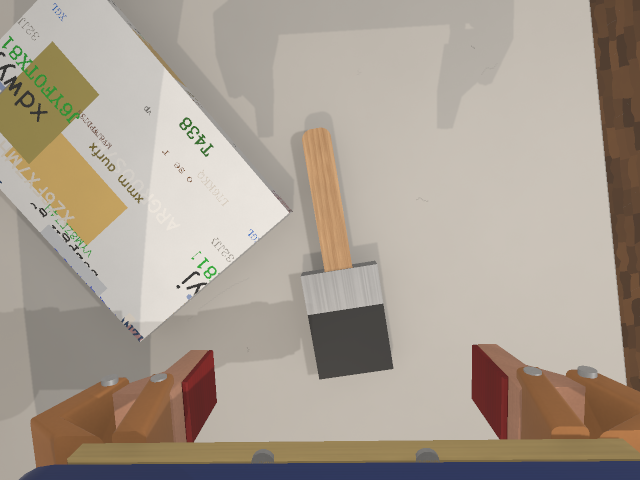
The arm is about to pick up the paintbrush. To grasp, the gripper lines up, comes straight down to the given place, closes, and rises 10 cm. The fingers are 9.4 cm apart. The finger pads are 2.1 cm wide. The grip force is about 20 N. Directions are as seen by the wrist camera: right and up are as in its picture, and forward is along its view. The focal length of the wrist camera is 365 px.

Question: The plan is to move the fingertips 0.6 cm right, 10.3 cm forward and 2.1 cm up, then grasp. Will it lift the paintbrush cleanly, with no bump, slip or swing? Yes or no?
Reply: Yes

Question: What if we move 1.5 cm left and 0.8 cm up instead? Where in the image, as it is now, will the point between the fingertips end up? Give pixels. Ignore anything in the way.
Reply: [300, 351]

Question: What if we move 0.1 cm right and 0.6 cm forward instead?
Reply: [344, 367]
